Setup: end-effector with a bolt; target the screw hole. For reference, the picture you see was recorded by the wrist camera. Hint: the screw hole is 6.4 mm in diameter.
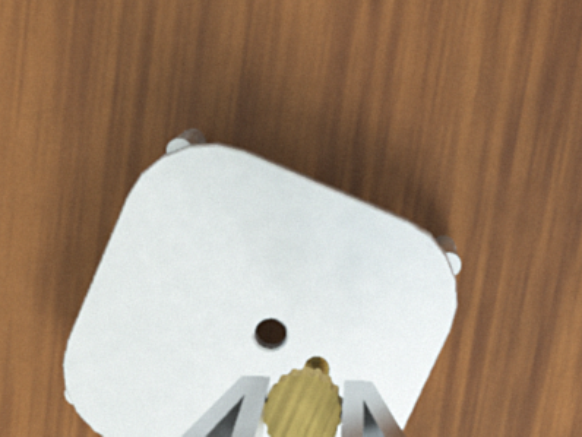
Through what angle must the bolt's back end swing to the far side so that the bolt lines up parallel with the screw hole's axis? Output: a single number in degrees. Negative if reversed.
+11
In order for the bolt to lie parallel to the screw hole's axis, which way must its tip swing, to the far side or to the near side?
near side
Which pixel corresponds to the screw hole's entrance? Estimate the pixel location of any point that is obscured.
(270, 334)
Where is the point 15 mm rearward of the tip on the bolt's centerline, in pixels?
(307, 397)
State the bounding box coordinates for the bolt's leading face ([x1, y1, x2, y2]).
[303, 355, 330, 382]
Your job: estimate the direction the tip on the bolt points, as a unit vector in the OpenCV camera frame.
[-0.01, 0.08, 1.00]
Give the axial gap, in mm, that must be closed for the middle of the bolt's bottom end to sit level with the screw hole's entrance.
11.6 mm
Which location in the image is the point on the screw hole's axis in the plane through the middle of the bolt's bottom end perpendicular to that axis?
(260, 364)
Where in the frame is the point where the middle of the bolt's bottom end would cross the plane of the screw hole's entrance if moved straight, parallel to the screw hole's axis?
(321, 339)
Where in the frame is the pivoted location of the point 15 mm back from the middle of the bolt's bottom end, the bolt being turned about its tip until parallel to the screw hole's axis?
(309, 416)
